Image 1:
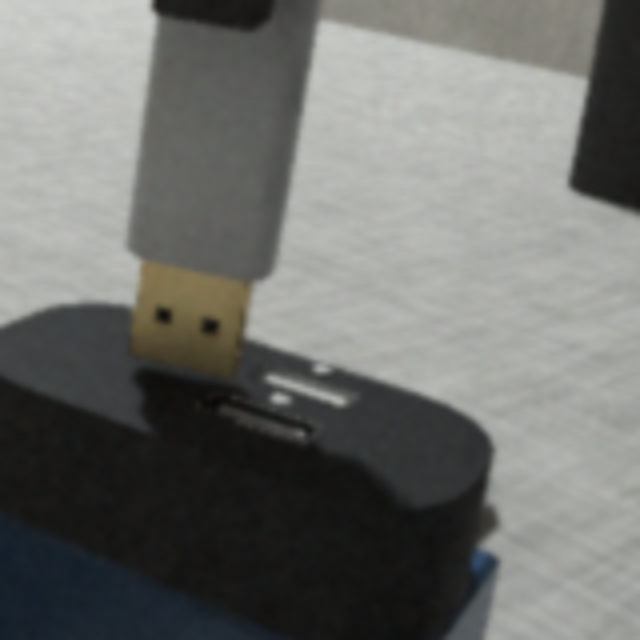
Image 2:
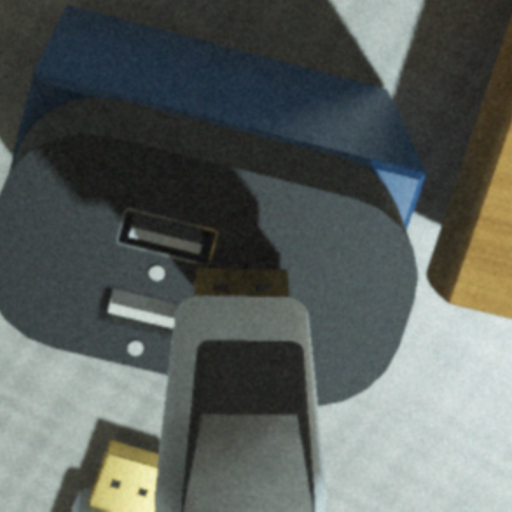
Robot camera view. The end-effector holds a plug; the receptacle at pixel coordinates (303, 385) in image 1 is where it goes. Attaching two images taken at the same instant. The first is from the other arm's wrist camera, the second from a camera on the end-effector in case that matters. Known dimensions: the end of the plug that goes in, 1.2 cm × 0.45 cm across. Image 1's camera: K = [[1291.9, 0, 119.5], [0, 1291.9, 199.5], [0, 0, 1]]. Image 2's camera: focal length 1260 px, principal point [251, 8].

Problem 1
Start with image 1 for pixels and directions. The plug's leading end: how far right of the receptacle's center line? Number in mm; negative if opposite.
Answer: -13

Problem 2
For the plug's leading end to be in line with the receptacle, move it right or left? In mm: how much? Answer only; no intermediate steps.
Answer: 13 mm right

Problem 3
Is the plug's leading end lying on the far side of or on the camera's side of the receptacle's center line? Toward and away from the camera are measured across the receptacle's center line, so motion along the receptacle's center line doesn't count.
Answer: Camera's side

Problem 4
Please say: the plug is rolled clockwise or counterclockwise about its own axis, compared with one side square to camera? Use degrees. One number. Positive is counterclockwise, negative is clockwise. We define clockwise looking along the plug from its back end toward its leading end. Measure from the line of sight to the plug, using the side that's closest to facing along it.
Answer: -11

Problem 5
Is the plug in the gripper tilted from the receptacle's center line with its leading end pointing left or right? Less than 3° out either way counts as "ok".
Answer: ok

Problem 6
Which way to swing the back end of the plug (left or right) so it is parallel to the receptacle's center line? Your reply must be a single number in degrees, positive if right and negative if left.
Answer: -1

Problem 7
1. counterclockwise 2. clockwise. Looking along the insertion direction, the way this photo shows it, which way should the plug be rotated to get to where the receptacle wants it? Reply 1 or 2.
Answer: 2
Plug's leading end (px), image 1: [184, 361]
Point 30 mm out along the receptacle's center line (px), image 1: [343, 126]
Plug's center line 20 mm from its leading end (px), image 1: [211, 190]
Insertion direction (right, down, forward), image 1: [-0.10, 0.96, 0.27]
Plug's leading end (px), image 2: [241, 283]
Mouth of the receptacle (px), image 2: [145, 313]
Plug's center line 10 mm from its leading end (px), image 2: [241, 319]
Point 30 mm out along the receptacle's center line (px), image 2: [131, 440]
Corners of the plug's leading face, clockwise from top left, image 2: [196, 267], [287, 268], [287, 299], [196, 299]
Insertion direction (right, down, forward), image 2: [-0.03, -0.23, 0.97]
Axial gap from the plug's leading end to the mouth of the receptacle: 2 mm
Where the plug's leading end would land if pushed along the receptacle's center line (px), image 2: [241, 277]
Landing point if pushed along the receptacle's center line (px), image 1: [182, 377]
